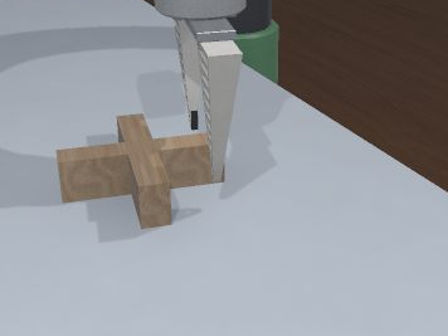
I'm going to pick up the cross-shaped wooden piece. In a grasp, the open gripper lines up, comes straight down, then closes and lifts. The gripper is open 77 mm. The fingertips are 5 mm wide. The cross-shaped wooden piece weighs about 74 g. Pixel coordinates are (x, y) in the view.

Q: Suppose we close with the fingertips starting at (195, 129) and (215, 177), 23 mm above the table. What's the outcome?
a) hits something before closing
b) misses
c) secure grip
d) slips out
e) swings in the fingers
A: c
